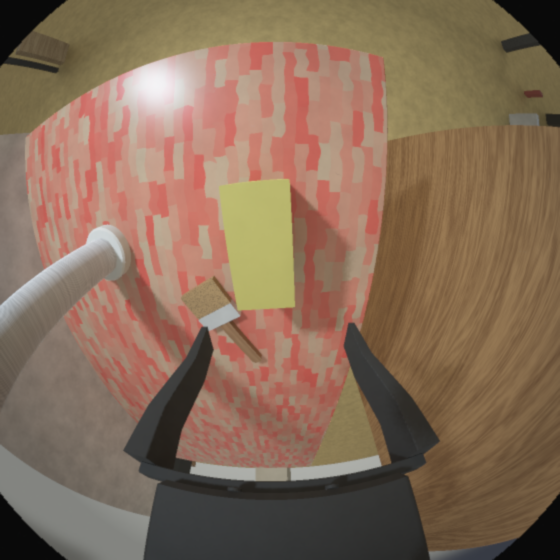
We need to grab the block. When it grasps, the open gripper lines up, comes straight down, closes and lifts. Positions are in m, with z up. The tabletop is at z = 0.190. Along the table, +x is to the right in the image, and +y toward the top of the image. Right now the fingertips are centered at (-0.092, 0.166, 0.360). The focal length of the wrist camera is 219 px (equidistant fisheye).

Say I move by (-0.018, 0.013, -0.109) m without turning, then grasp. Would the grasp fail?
No.

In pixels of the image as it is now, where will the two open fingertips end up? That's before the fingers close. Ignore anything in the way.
(218, 260) and (302, 257)

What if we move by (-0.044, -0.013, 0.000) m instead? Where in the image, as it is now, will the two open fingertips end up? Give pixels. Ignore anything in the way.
(160, 347) and (280, 351)

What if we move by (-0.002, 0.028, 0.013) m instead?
(193, 317) and (356, 312)
